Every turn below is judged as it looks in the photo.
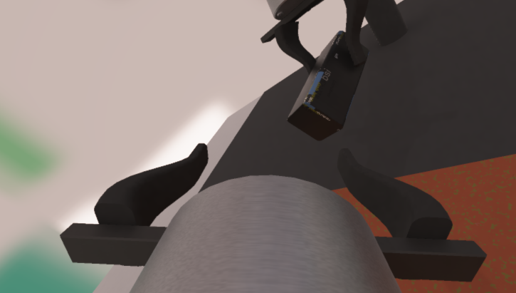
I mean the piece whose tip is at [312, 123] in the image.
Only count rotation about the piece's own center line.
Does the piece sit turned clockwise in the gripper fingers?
no
